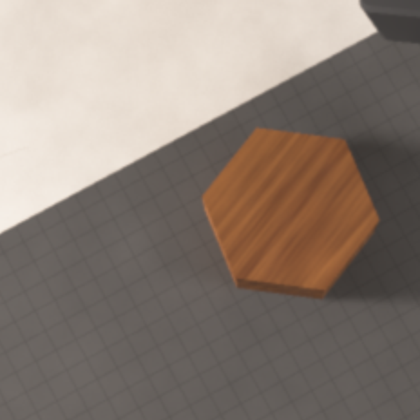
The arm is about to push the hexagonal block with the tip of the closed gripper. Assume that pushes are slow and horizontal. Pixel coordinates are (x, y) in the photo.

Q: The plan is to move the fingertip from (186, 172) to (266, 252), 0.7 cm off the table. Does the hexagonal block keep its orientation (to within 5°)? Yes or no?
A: No
